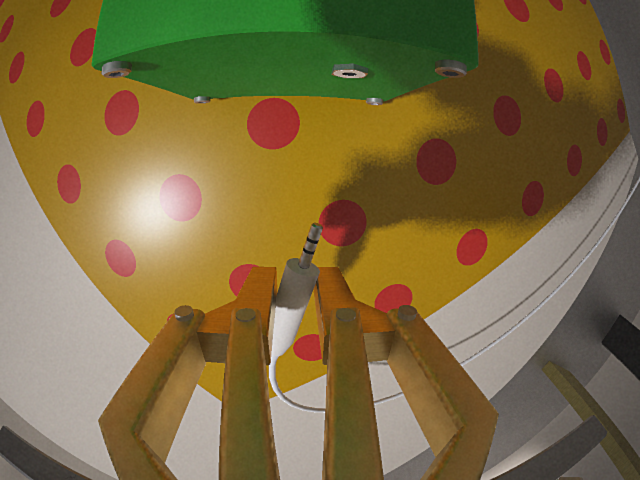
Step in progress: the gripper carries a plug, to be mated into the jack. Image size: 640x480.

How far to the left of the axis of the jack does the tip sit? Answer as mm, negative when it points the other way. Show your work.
Tip at x=317, y=224, jack at x=349, y=74
Gap along the axis ≈ 40.8 mm
Pushed straight in, it lands at x=323, y=75
Its miss has a component of 25.8 px left
Scale that way ≈ 3.96 px/mm
Offset = 25.8 / 3.96 = 6.5 mm
Final answer: +6.5

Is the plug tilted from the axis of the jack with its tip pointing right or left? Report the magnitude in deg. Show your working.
Tip at x=317, y=224
50 mm back along its center line: x=275, y=348
If it were straight, that would be at x=313, y=354
The difference has a component of 37.4 px left
At about 2.71 px/mm, that's 37.4 / 2.71 = 13.8 mm
Its back end leans asin(13.8 / 50) = 16° that way, so its tip points right
Final answer: 16° right

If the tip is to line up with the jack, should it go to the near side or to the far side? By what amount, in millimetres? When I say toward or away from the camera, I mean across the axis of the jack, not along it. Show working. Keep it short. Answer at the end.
Tip at x=317, y=224, jack at x=349, y=74
Gap along the axis ≈ 40.8 mm
Pushed straight in, it lands at x=323, y=75
Its miss has a component of 3.1 px to the far side
Scale that way ≈ 0.94 px/mm
Offset = 3.1 / 0.94 = 3.3 mm
Final answer: 3.3 mm to the near side
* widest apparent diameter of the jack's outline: 15 px
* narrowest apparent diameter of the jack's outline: 4 px
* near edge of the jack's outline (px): x=349, y=72
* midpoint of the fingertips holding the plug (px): x=295, y=280
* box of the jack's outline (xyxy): [341, 72, 356, 75]
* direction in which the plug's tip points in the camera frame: [0.31, -0.89, -0.34]
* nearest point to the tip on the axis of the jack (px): x=341, y=229
